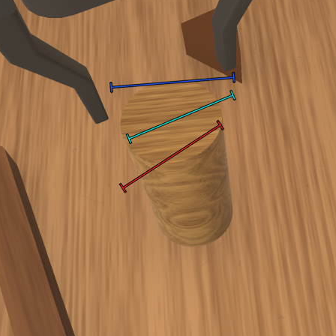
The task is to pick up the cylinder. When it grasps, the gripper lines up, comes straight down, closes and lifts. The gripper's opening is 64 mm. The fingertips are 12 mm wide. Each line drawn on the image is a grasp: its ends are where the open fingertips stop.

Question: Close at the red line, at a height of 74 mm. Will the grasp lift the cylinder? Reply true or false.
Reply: true
